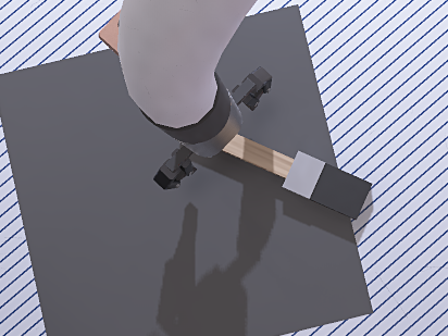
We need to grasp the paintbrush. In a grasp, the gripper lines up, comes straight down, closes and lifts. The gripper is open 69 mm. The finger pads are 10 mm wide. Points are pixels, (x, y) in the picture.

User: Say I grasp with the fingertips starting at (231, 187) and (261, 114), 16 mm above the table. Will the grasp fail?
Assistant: Yes.
